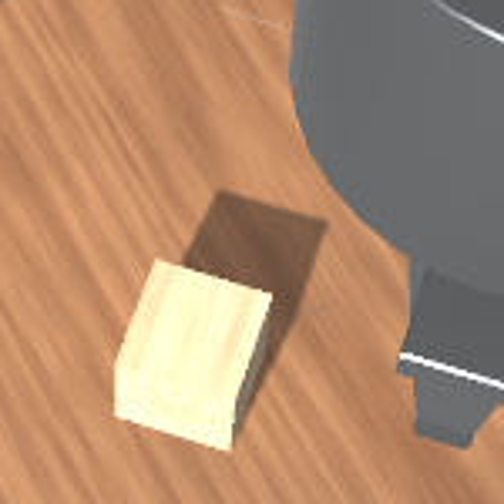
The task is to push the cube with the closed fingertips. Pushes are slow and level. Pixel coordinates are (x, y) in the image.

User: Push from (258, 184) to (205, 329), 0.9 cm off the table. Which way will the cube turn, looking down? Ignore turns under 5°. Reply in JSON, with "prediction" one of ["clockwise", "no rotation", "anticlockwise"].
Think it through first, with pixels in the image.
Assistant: In the image, it goes mostly down.
The center of mass is at (192, 356). Projected to the push's height, it's at (192, 362).
The push's line passes through the center of mass.
Pushing down, through the center of mass, slides it with almost no turn.
Answer: {"prediction": "no rotation"}
